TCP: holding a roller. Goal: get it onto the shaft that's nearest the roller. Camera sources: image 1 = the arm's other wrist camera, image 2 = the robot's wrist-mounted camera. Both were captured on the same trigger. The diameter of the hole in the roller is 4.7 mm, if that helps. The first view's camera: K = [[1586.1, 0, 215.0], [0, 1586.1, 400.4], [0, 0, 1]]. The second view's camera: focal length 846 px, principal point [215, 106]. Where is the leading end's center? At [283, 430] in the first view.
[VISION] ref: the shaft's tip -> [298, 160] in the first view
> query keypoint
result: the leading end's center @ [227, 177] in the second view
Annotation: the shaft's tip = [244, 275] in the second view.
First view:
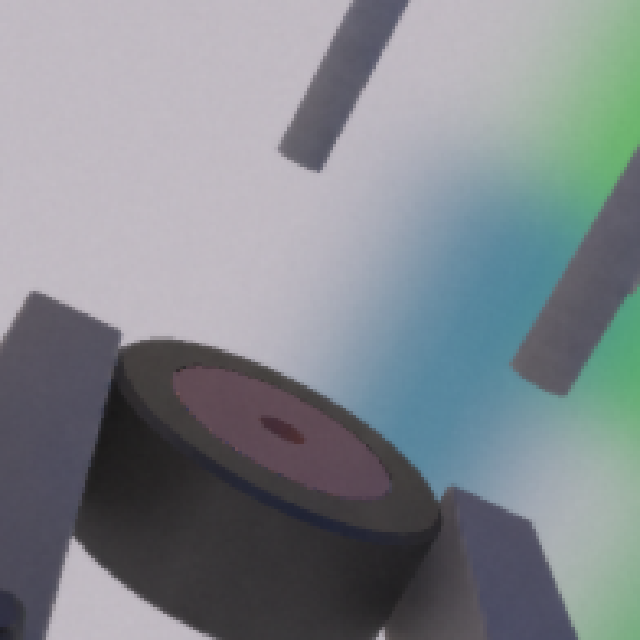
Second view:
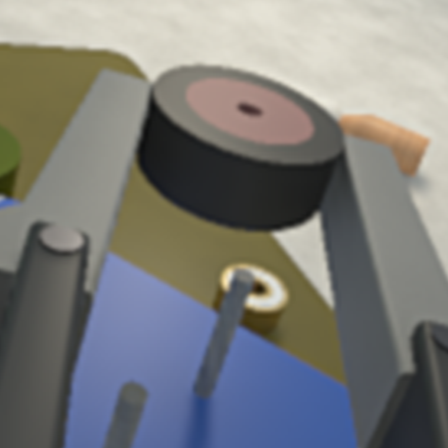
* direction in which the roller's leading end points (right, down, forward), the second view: [-0.27, 0.87, 0.41]
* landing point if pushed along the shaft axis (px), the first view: [397, 218]
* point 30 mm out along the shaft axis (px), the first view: [155, 440]
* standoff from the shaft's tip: 22.2 mm
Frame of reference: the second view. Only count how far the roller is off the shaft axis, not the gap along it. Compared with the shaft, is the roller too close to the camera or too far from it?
Too close
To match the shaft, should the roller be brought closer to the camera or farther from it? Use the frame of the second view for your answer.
Farther
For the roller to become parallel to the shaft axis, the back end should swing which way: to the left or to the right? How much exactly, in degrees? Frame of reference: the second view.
0.0°
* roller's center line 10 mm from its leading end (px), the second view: [243, 129]
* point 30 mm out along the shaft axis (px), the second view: [291, 142]
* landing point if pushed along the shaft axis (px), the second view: [195, 276]
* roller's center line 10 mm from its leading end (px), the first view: [234, 518]
